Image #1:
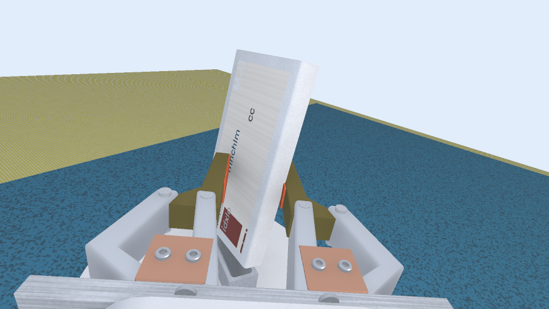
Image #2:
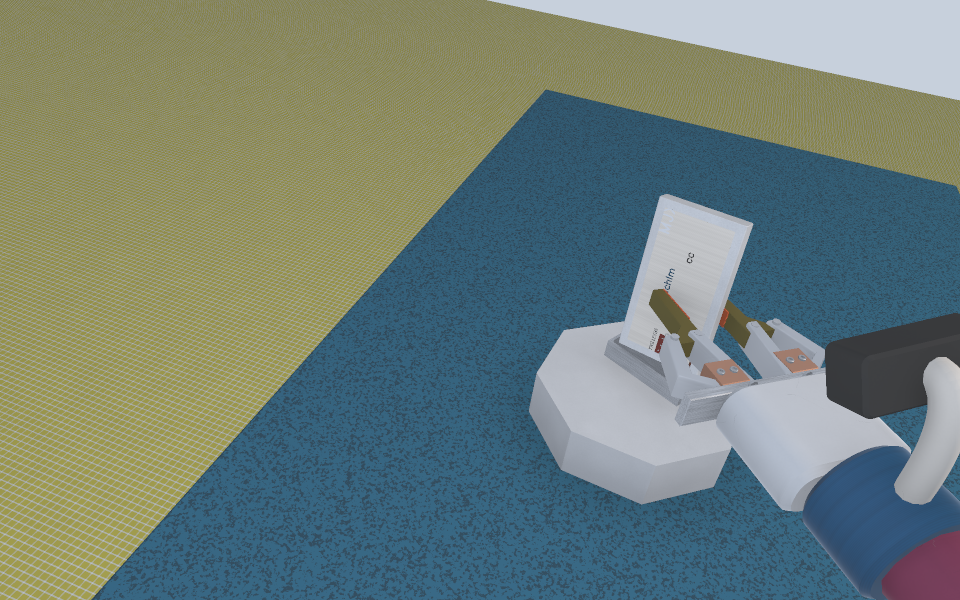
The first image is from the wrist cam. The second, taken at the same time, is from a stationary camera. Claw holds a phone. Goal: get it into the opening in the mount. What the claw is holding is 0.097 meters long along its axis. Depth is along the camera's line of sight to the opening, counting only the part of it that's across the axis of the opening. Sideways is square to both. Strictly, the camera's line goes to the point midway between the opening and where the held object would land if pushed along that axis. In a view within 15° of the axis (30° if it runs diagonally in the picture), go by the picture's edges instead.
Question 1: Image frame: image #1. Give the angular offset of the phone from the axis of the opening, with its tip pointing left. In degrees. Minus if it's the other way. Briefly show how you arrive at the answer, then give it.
Tip at (228, 236)
50 mm back along its center line: (249, 152)
If it were straight, that would be at (237, 155)
The difference has a component of 11.9 px right
At about 2.03 px/mm, that's 11.9 / 2.03 = 5.9 mm
Its back end leans asin(5.9 / 50) = 7° that way, so its tip points left
Answer: +7
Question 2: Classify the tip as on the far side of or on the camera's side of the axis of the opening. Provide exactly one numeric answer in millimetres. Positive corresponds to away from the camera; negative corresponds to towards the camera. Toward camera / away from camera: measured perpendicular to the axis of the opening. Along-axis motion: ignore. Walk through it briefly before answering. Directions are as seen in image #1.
Image #1: tip at (228, 236), opening at (225, 239)
Image #2: tip at (659, 357), opening at (651, 360)
Let g be the gap along the axis, d the offset away from image #1's camera, and s the offset to the right in image #1
s ≈ 1.1 mm
In image #1 it looks 1.6 mm out along the axis: 0.75 g + 0.67 d = 1.6
In image #2 it looks 4.0 mm across the axis (right is positive): -0.66 d + 0.75 s = 4.0
Solving: g = 6.4 mm, d = -4.8 mm
Answer: -4.8
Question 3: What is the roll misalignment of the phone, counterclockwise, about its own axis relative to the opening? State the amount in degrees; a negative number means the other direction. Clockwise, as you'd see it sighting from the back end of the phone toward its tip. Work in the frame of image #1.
+8
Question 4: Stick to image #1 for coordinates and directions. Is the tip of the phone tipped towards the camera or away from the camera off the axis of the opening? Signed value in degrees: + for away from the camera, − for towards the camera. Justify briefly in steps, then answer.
If it were straight, the phone would be seen about 49° from end-on
It's seen about 58° from end-on
Its back end leans 58 - 49 = 9° away from the camera, so its tip points towards the camera
Answer: -9
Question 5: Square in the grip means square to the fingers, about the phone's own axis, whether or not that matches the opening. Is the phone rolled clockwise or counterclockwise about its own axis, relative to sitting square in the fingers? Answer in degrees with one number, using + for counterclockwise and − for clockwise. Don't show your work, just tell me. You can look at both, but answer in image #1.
+32
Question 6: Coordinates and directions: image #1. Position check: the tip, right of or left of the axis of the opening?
Right
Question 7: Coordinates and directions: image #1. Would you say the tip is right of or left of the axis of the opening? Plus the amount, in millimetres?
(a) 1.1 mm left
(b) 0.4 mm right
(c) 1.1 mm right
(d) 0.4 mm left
c
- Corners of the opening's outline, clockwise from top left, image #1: (203, 213), (221, 210), (253, 272), (231, 278)
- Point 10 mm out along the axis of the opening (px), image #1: (227, 225)
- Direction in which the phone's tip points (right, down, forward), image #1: [-0.26, 0.93, 0.26]
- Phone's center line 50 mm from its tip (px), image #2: (681, 284)
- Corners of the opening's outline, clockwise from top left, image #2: (612, 341), (623, 334), (692, 380), (681, 388)
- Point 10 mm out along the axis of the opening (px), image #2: (655, 348)
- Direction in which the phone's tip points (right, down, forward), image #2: [-0.16, 0.89, 0.42]
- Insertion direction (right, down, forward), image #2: [-0.11, 0.80, 0.59]
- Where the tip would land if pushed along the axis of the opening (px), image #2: (656, 365)
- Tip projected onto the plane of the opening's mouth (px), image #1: (227, 245)
